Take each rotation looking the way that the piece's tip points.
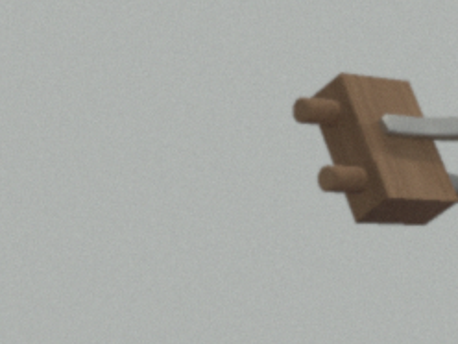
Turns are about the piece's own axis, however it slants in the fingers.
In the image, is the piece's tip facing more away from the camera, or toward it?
toward
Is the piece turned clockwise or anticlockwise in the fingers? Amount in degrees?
9.6 degrees anticlockwise
